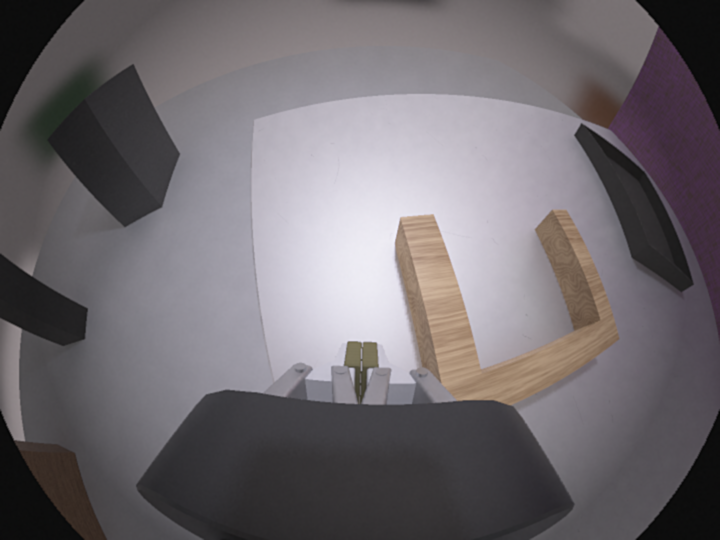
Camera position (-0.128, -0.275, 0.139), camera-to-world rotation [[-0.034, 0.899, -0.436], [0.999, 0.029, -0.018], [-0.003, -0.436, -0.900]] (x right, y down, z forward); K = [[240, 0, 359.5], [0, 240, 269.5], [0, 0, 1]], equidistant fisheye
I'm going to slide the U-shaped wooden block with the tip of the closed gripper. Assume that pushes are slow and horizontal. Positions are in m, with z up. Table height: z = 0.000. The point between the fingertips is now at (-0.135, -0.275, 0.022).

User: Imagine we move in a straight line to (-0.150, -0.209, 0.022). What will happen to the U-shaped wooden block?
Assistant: It slides along with almost no turn.
